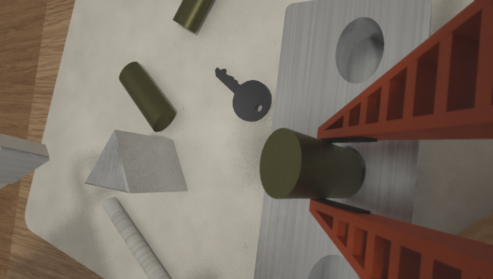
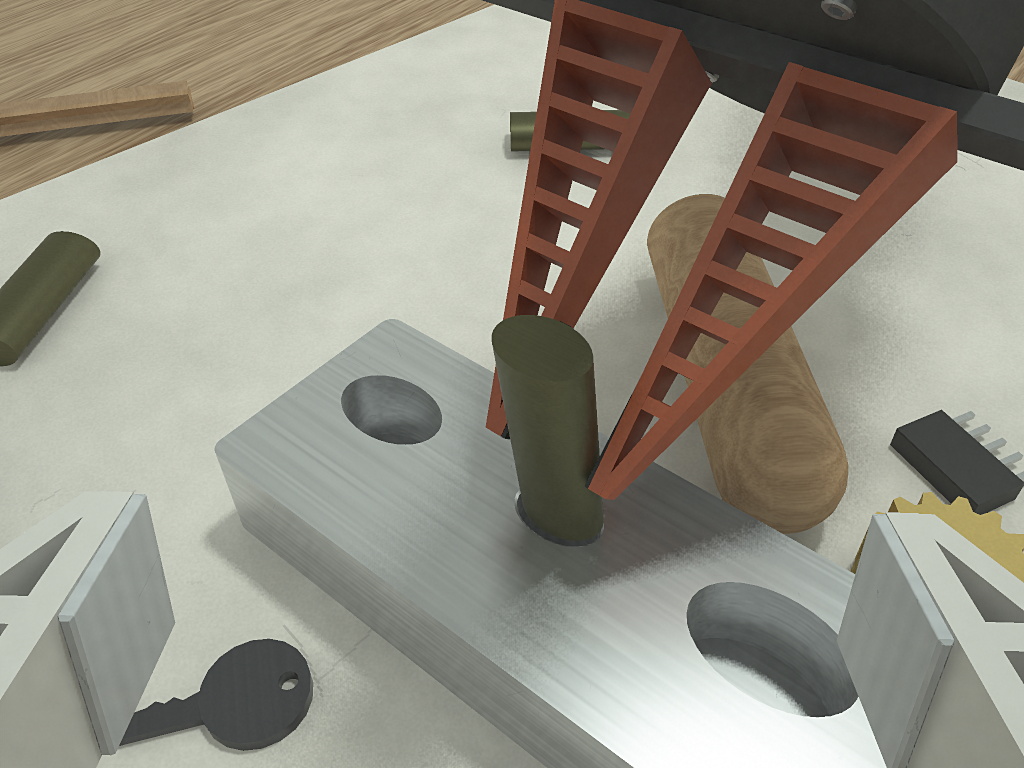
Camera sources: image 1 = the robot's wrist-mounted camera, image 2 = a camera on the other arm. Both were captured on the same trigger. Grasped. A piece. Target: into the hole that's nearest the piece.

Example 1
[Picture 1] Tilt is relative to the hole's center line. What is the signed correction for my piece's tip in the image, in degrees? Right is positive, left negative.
-7°
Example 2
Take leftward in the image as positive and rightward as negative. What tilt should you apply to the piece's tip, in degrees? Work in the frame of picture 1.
7°
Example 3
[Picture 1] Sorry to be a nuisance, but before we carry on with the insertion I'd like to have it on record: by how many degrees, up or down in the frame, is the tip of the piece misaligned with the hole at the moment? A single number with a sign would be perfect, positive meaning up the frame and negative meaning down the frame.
-2°
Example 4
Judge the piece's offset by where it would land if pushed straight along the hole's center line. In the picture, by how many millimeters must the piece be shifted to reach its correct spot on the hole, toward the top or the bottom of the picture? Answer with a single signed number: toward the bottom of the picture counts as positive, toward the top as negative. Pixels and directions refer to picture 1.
-1 mm
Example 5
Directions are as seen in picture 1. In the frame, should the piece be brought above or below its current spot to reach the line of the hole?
Above
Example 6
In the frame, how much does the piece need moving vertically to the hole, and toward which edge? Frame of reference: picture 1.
1 mm, toward the top edge
